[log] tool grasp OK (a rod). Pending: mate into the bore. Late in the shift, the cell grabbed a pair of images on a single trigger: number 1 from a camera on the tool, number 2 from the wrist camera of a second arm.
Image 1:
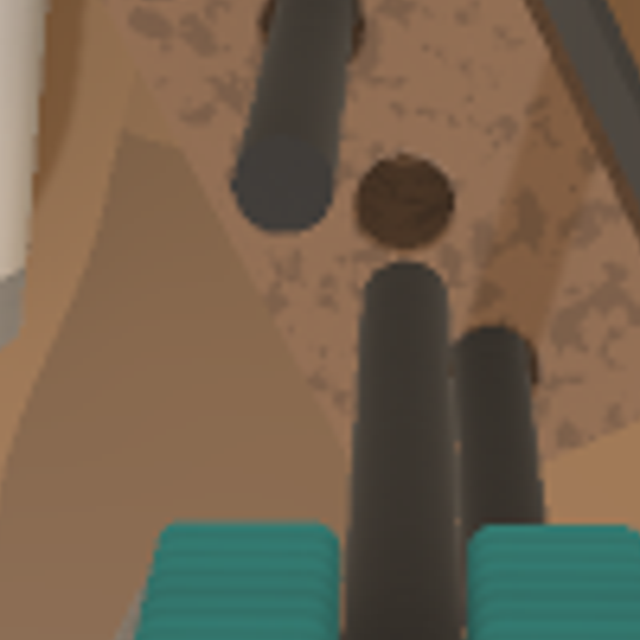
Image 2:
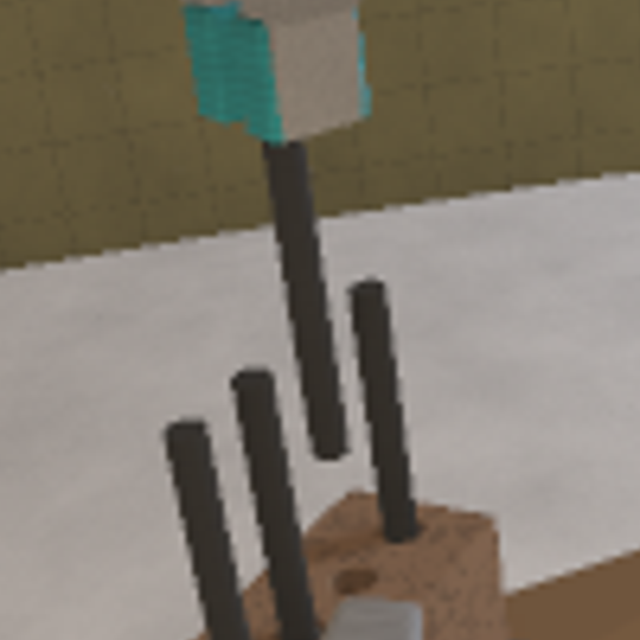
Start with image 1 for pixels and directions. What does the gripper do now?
It's lined up and straight, so guide it straight in.

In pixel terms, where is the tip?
[405, 301]

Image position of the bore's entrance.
[404, 203]

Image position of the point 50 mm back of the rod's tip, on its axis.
[402, 590]

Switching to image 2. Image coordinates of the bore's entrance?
[352, 579]

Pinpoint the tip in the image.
[330, 450]

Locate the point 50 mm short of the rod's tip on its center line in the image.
[286, 165]

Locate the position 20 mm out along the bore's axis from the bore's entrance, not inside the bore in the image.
[336, 481]

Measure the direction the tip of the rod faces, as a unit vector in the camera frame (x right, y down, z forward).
[0.10, 0.89, 0.45]

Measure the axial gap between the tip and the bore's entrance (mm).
26 mm

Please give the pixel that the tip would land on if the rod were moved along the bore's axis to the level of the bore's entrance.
[351, 579]

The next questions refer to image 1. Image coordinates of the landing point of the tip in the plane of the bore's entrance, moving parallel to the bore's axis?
[406, 204]
